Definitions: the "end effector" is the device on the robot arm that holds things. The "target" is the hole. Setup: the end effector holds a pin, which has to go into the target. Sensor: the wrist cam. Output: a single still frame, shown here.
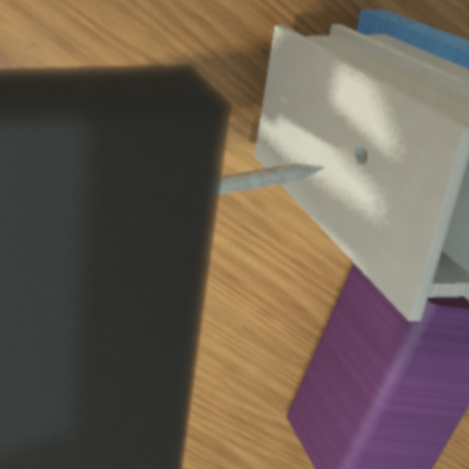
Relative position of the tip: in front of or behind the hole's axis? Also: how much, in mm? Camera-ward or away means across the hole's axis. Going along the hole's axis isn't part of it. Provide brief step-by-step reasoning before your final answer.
Tip at (323, 167), hole at (361, 155)
Gap along the axis ≈ 9.0 mm
Pushed straight in, it lands at (368, 166)
Its miss has a component of 5.4 px toward the viewer
Scale that way ≈ 3.36 px/mm
Offset = 5.4 / 3.36 = 1.6 mm
=> 1.6 mm in front
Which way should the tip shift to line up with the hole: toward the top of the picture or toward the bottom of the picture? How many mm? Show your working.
Tip at (323, 167), hole at (361, 155)
Gap along the axis ≈ 9.0 mm
Pushed straight in, it lands at (368, 166)
Its miss has a component of 11.6 px toward the bottom of the picture
Scale that way ≈ 5.15 px/mm
Offset = 11.6 / 5.15 = 2.3 mm
=> 2.3 mm up
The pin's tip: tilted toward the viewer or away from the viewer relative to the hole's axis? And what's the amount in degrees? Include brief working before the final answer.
If it were straight, the pin would be seen about 59° from end-on
It's seen about 64° from end-on
Its back end leans 64 - 59 = 5° away from the viewer, so its tip points toward the viewer
=> 5° toward
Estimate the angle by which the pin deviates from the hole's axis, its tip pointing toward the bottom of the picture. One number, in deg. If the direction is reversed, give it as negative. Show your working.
Tip at (323, 167)
10 mm back along its center line: (273, 176)
If it were straight, that would be at (273, 168)
The difference has a component of 7.7 px toward the bottom of the picture
At about 5.19 px/mm, that's 7.7 / 5.19 = 1.5 mm
Its back end leans asin(1.5 / 10) = 9° that way, so its tip points toward the top of the picture
=> -9
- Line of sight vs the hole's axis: 56°
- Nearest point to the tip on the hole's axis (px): (316, 156)
